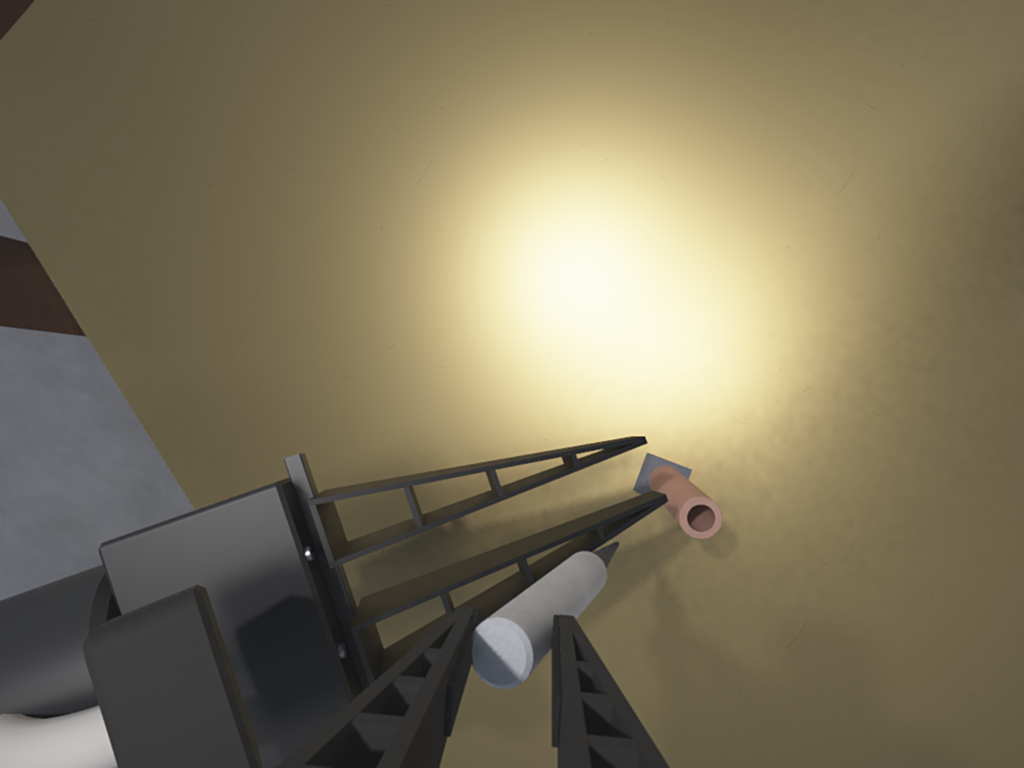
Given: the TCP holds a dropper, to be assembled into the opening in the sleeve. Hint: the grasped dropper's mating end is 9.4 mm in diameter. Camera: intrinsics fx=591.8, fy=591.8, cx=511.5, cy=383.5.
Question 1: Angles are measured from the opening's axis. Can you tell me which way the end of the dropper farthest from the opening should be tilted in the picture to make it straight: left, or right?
Right
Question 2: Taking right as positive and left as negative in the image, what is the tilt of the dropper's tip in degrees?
15°
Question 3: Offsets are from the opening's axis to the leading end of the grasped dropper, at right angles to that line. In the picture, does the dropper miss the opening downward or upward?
It misses downward in the picture.
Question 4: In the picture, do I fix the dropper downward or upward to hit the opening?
Fix it upward in the picture.
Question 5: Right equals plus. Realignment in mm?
36 mm
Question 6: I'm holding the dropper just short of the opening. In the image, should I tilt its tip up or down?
Up
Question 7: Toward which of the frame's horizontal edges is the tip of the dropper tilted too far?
Toward the bottom edge
